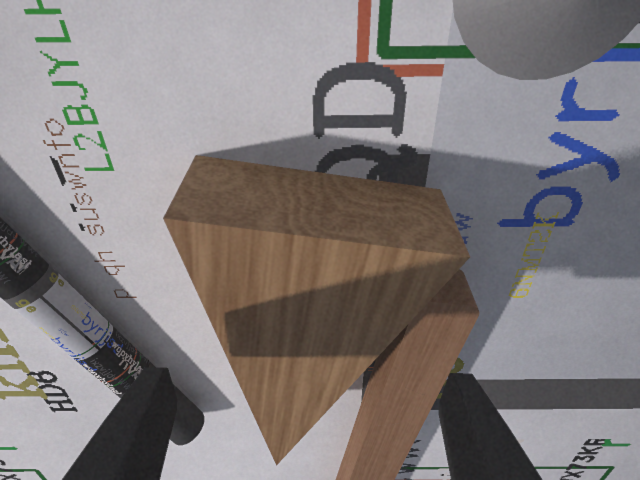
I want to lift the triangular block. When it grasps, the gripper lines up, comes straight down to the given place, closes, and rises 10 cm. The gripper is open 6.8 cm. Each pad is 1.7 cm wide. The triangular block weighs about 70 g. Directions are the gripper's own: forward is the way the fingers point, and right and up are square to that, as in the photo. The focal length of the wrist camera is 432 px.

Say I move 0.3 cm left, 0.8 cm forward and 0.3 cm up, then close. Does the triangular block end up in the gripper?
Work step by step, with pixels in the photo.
Open fingertips: [168, 351] and [428, 356]
Their height above the table: 3.7 cm
Way in: clear.
Between the pads: nothing. They close 0.6 cm short of it.
Answer: No

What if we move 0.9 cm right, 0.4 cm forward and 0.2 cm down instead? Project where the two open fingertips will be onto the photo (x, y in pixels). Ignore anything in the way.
[212, 377] and [473, 381]

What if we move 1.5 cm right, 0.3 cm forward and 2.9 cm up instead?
[222, 293] and [536, 300]

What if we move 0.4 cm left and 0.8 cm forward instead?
[167, 356] and [422, 361]

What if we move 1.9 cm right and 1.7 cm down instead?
[254, 423] and [500, 427]
